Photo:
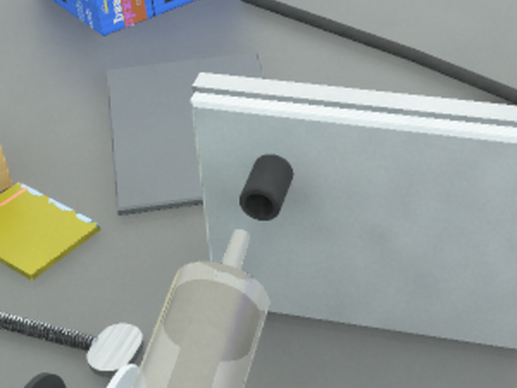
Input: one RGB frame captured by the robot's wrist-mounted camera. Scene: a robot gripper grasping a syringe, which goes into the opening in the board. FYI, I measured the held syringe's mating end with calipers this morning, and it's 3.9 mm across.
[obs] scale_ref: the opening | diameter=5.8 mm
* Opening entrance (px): (259, 205)
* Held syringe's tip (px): (241, 234)
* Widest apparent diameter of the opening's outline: 29 px
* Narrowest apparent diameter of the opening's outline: 22 px
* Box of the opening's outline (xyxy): [245, 193, 273, 217]
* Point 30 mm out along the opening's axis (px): (214, 312)
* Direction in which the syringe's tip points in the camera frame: [0.22, -0.79, 0.56]
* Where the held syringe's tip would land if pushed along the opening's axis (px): (261, 188)
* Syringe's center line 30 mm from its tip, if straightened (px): (190, 355)
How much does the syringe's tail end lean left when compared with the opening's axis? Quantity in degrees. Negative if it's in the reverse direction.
-3
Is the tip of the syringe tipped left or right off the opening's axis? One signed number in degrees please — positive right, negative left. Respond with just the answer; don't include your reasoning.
-3
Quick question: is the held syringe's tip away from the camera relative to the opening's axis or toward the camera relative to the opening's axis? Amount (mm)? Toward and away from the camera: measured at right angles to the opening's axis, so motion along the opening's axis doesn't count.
Toward, 4.2 mm
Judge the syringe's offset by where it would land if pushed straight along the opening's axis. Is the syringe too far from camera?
No
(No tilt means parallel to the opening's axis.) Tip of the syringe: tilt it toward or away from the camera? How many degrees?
Away, 9°
